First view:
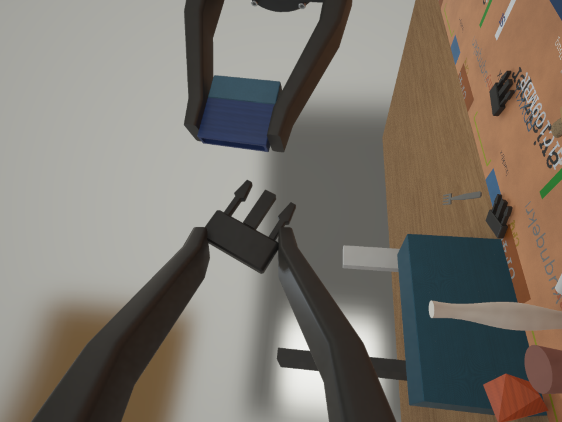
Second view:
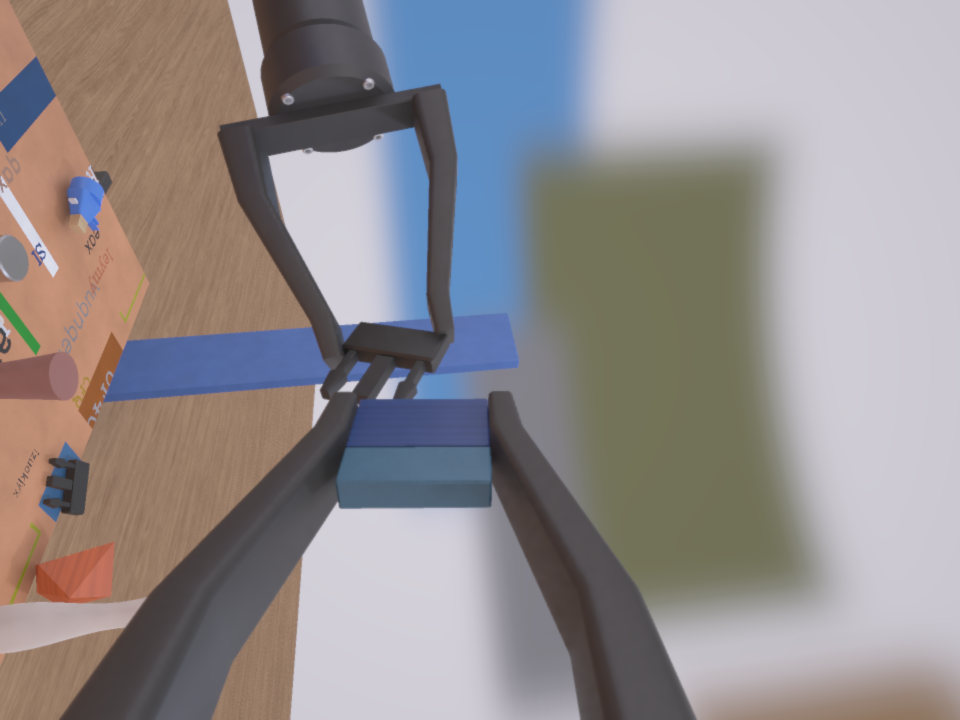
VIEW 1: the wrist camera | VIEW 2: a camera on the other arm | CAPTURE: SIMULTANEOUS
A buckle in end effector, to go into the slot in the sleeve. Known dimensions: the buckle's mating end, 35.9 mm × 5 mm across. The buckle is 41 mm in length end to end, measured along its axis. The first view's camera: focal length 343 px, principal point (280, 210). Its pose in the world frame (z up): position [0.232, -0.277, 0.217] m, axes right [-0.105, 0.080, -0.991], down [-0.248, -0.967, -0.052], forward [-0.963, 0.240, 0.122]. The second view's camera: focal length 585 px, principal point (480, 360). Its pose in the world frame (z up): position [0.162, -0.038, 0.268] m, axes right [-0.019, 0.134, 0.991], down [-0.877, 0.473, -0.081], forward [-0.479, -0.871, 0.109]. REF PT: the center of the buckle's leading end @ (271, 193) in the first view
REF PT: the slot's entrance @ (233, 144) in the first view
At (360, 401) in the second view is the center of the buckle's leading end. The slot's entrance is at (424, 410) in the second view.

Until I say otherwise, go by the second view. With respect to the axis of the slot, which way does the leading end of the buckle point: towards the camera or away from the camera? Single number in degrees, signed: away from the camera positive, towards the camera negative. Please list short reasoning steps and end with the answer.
Leading end at (360, 401)
30 mm back along its center line: (393, 350)
If it were straight, that would be at (372, 361)
The difference has a component of 17.4 px towards the camera
At about 2.17 px/mm, that's 17.4 / 2.17 = 8.0 mm
Its rear end leans asin(8.0 / 30) = 15° that way, so its leading end points away from the camera
Answer: 15
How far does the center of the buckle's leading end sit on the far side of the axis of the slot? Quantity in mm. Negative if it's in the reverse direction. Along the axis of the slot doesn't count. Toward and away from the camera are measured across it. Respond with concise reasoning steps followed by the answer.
The second view: leading end at (360, 401), slot at (424, 410)
The first view: leading end at (271, 193), slot at (233, 144)
Let g be the gap along the axis, d the offset away from the second view's camera, and s the offset to the right in the second view
s ≈ -21.9 mm
In the second view it looks 1.0 mm out along the axis: 0.56 g - 0.83 d - 0.09 s = 1.0
In the first view it looks 20.9 mm out along the axis: 0.93 g + 0.31 d + 0.21 s = 20.9
Solving: g = 22.1 mm, d = 16.1 mm
Answer: 16.1
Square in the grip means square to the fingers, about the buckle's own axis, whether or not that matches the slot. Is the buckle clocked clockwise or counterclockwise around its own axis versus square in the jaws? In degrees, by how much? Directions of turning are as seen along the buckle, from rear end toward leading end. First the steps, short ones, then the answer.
Across its leading end, its midline runs from (320, 394) to (401, 408)
Square in the fingers, that would run from (321, 396) to (400, 406)
So it's rolled about 4° counterclockwise
Answer: counterclockwise, 4°
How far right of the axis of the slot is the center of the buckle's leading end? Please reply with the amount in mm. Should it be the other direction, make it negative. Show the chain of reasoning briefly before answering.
Leading end at (360, 401), slot at (424, 410)
Gap along the axis ≈ 22.2 mm
Pushed straight in, it lands at (349, 437)
Its miss has a component of 68.1 px left
Scale that way ≈ 3.11 px/mm
Offset = 68.1 / 3.11 = 21.9 mm
Answer: -21.9
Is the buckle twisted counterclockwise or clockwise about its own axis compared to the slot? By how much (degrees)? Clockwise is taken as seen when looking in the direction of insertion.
clockwise, 2°
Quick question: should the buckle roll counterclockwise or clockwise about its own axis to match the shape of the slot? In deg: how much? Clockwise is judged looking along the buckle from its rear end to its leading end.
counterclockwise, 2°
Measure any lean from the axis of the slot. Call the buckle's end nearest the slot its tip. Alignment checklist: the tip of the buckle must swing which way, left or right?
right
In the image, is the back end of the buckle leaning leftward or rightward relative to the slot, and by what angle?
Rightward, 15°
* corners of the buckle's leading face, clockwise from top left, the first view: (246, 179), (296, 204), (295, 208), (247, 183)
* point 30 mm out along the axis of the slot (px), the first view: (220, 194)
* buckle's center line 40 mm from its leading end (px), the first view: (231, 252)
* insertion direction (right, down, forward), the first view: [0.20, -0.95, 0.22]
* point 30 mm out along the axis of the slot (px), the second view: (429, 365)
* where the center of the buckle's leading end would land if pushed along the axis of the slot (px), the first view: (278, 157)
